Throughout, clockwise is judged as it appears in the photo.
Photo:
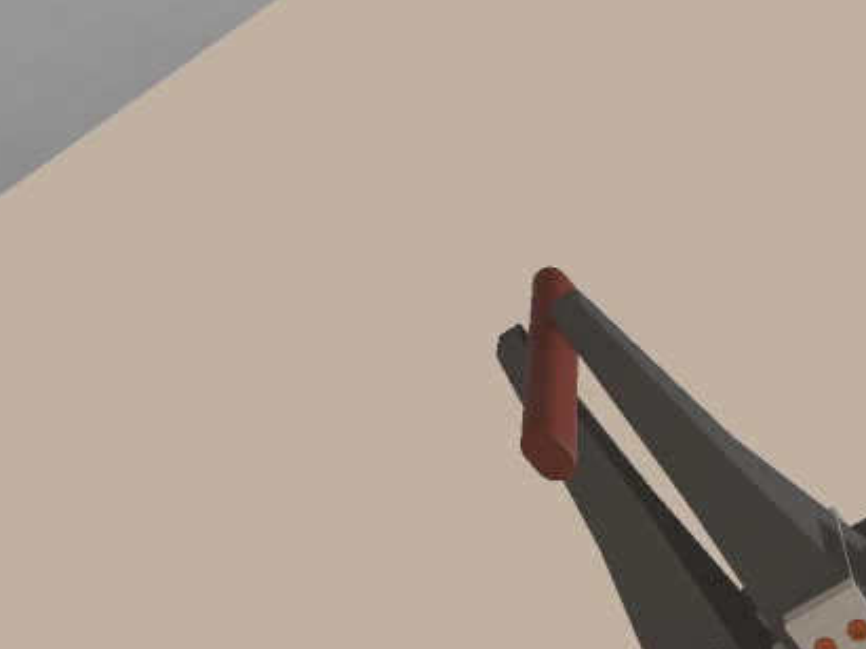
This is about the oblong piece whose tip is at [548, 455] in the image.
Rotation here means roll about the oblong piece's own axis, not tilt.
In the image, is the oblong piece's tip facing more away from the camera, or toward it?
toward

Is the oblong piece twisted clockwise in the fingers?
no
